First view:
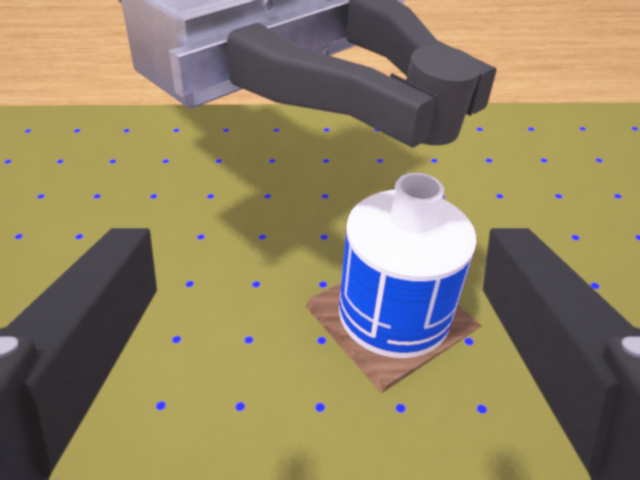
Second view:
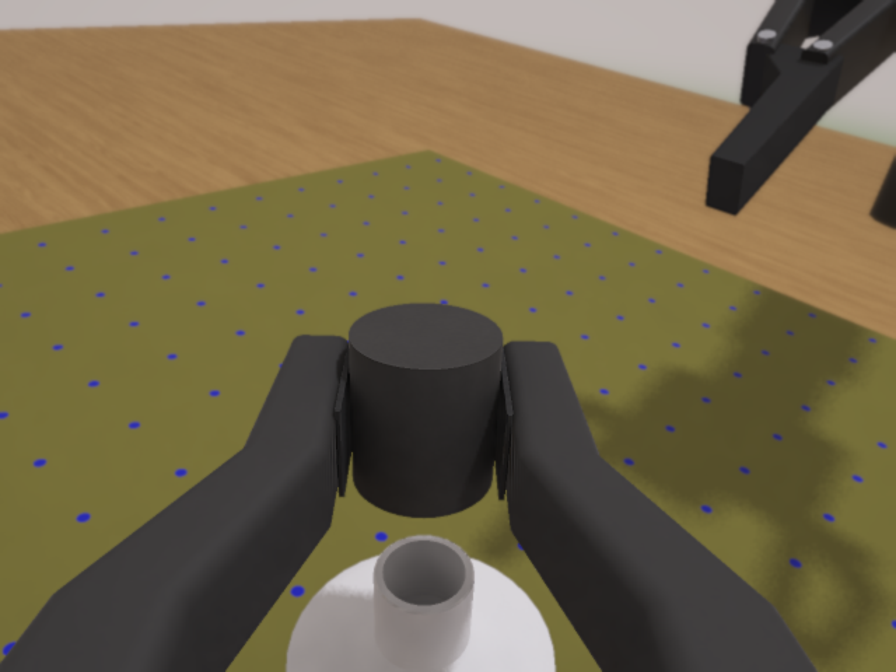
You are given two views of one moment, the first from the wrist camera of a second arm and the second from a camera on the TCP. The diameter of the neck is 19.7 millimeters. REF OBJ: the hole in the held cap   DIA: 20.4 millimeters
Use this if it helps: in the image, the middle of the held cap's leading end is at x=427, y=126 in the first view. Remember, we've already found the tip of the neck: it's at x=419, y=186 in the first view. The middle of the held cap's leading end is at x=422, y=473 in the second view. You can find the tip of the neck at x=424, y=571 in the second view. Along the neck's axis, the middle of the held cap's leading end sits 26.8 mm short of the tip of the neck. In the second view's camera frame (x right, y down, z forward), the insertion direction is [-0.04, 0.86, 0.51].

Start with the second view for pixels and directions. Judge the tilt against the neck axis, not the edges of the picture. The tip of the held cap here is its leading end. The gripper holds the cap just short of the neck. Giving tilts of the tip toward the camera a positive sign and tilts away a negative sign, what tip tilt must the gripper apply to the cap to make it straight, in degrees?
-5°

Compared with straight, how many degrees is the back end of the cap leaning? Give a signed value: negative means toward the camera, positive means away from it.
+5°

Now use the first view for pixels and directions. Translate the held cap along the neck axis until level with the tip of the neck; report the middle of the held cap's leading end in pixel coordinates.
x=416, y=183

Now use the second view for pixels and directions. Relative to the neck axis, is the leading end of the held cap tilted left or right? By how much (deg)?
0°

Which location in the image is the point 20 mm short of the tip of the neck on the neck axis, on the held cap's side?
x=426, y=493

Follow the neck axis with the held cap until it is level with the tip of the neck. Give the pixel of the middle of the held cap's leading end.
x=419, y=580

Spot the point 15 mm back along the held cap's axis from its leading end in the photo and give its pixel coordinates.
x=424, y=398

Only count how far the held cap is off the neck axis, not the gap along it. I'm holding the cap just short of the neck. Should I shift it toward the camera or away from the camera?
I should shift it away from the camera.

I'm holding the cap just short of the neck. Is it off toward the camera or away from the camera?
It's off toward the camera.

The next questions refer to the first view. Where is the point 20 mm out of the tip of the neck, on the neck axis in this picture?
x=428, y=145

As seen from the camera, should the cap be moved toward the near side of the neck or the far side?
near
